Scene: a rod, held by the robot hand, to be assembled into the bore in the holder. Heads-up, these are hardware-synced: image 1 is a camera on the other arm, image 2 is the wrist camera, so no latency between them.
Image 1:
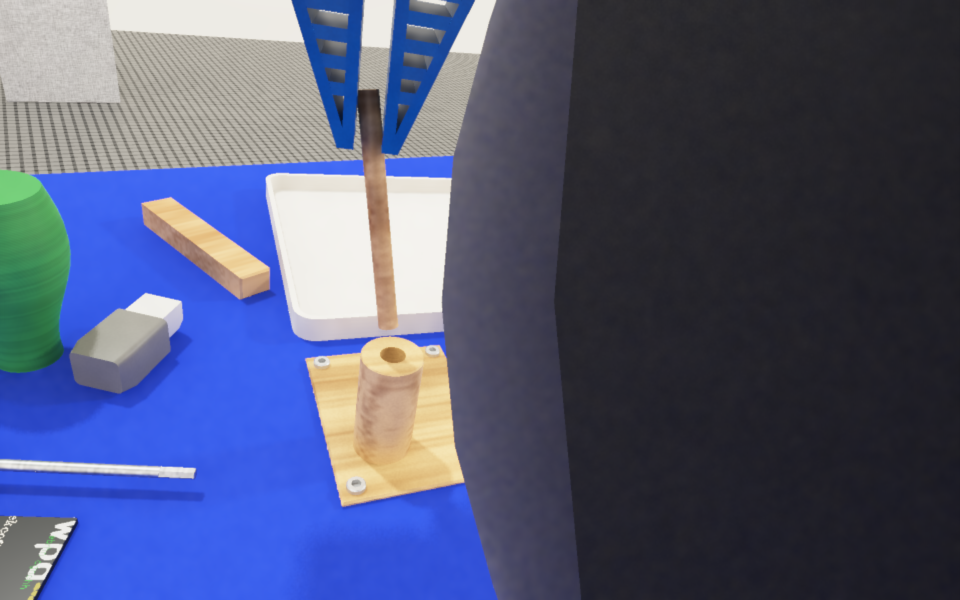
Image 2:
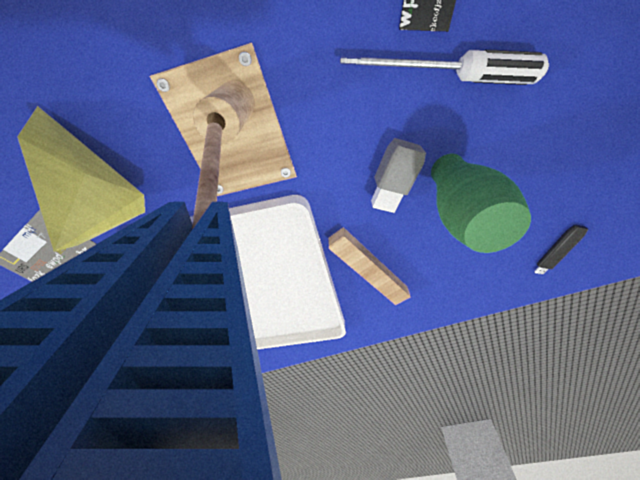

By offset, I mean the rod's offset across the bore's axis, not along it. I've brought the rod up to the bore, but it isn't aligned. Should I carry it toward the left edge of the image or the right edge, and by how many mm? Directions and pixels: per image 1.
The right edge, 2.5 mm

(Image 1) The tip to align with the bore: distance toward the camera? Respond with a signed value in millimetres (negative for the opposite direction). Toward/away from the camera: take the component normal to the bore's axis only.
-0.2

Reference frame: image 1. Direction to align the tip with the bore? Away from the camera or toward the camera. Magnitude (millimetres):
Away, 0.2 mm

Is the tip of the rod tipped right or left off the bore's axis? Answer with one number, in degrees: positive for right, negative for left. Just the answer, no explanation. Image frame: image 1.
11

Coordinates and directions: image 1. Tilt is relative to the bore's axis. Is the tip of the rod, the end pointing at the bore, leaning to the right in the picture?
Yes

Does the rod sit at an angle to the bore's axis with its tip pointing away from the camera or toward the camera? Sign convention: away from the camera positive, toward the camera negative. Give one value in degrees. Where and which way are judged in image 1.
-12

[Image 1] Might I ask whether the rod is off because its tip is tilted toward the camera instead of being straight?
Yes
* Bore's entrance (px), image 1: (392, 354)
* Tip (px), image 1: (388, 326)
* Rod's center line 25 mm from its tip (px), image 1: (381, 248)
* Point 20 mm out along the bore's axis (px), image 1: (399, 302)
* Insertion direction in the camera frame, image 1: [-0.17, 0.84, 0.52]
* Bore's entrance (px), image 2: (216, 121)
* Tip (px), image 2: (214, 129)
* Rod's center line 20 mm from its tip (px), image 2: (211, 157)
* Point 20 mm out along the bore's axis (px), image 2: (201, 136)
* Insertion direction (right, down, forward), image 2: [0.00, -0.62, 0.79]
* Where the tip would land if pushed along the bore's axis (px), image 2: (221, 121)
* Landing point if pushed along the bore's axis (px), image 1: (385, 354)

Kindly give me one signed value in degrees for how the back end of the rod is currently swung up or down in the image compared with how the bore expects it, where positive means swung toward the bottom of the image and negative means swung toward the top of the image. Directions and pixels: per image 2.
+13°
